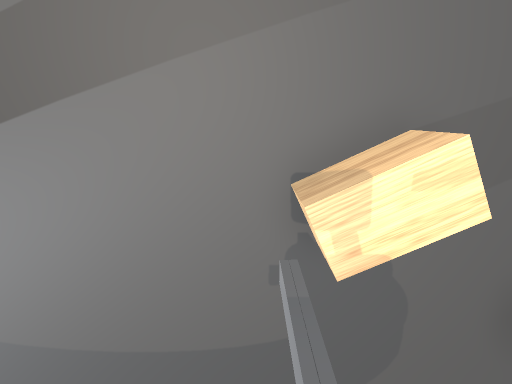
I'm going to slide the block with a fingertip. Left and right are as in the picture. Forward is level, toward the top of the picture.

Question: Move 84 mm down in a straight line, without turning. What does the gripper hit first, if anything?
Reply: Nothing
